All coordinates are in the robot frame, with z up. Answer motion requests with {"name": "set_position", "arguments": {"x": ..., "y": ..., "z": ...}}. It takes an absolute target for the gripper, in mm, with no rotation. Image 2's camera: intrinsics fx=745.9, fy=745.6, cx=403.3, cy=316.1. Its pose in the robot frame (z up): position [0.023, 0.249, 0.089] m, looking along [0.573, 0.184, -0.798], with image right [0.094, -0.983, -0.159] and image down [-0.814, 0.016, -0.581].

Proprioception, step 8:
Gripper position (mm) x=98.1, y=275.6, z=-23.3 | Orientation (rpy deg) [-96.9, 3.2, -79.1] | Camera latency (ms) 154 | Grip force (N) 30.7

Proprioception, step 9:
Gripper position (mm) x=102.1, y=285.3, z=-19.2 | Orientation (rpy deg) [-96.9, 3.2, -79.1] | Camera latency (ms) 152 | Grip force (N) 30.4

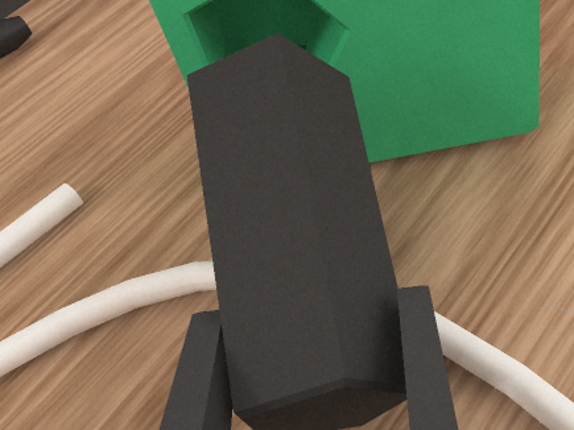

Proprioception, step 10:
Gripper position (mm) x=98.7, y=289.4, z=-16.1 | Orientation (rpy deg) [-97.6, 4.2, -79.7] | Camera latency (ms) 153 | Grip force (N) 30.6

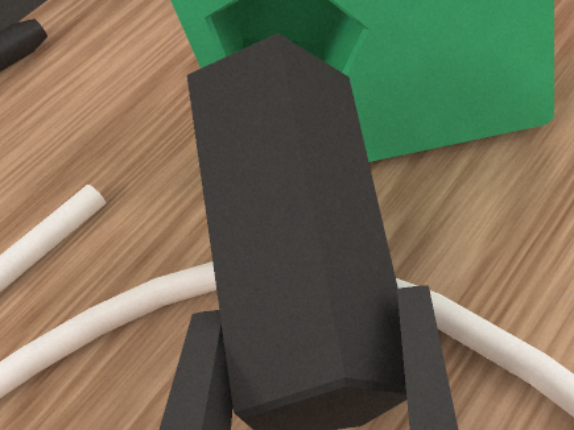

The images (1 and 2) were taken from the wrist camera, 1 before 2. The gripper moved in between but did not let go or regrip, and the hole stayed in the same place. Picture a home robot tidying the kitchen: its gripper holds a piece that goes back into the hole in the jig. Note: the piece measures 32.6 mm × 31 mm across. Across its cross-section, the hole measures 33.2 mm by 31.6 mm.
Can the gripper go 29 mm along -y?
{"name": "set_position", "arguments": {"x": 98.7, "y": 260.4, "z": -16.1}}
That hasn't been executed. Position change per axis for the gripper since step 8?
x=0.6, y=13.8, z=7.2
